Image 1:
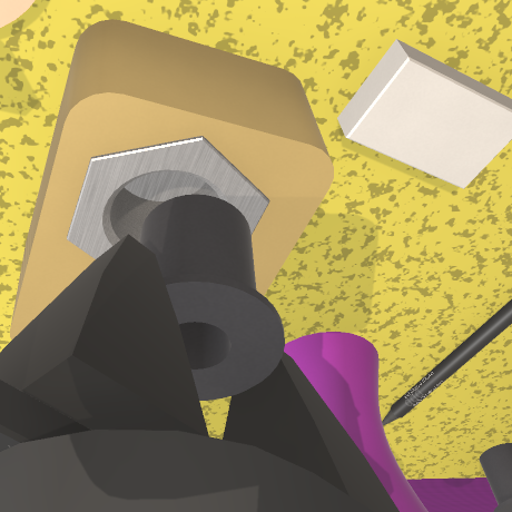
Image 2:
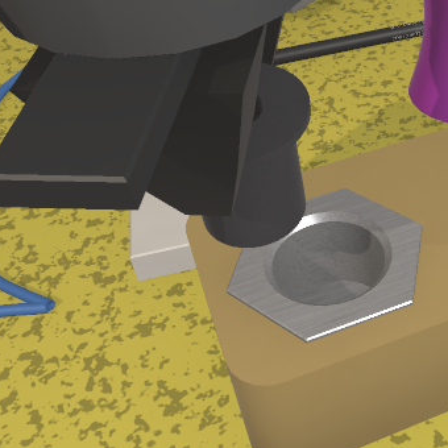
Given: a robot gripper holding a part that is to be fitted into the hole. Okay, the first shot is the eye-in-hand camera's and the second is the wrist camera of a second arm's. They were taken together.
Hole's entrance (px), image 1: [167, 221]
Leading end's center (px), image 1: [195, 238]
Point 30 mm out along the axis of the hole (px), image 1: [172, 305]
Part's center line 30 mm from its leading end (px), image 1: [195, 338]
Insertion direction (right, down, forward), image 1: [-0.08, -0.66, 0.75]
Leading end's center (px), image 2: [254, 207]
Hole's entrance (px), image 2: [327, 255]
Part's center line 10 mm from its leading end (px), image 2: [248, 179]
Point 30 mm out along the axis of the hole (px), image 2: [315, 170]
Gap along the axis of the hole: 23.8 mm
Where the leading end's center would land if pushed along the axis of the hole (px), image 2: [269, 273]
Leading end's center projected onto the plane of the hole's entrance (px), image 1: [189, 175]
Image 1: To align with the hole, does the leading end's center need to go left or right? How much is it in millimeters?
Left, 6.7 mm
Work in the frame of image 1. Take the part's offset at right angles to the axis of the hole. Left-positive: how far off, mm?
-6.7 mm
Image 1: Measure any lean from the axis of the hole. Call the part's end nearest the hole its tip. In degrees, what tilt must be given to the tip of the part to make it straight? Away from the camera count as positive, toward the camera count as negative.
-3°
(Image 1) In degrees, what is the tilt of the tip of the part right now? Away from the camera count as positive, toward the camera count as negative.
+3°
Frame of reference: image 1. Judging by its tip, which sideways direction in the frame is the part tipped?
Right
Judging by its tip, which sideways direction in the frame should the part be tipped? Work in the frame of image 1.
Left
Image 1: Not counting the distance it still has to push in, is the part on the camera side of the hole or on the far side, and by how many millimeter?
On the camera side, 15.0 mm.
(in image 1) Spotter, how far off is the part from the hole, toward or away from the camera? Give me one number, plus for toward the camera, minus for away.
+15.0 mm
